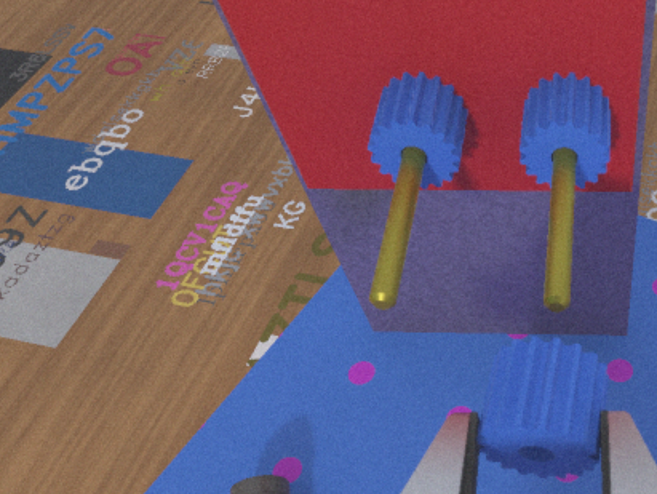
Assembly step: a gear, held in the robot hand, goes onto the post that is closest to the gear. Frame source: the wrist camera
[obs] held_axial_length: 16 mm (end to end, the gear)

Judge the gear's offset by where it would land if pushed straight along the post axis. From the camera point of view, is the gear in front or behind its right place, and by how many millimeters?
In front, 3.5 mm
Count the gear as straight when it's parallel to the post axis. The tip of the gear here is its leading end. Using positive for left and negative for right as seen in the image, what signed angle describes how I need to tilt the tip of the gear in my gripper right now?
6°
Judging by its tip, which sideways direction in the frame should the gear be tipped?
Left
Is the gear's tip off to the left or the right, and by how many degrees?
The right, 6°
